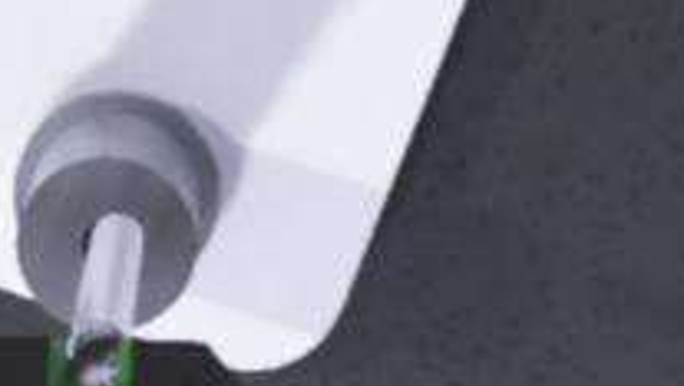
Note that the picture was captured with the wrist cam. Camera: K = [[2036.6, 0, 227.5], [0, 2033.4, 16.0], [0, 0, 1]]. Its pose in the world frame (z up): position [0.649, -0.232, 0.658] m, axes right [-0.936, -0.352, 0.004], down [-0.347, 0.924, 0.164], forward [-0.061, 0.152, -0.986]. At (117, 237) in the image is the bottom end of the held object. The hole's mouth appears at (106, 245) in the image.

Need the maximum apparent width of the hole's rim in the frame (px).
51

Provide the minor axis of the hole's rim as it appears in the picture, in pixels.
49

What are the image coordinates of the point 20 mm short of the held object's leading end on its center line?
(105, 309)

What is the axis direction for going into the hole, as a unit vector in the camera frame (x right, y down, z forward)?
[0.00, -0.16, 0.99]

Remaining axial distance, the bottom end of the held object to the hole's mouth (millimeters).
8.1 mm

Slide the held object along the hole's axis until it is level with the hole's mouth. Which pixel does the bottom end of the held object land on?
(122, 212)

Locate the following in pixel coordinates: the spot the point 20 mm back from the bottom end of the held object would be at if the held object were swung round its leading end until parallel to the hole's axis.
(104, 310)

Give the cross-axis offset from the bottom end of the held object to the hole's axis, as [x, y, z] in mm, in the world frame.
[0.3, 3.4, 0.0]

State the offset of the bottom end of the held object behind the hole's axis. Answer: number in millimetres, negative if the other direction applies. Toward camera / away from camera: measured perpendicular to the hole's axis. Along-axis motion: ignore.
-3.3

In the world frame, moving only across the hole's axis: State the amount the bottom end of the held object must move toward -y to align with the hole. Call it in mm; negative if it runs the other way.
-3.4
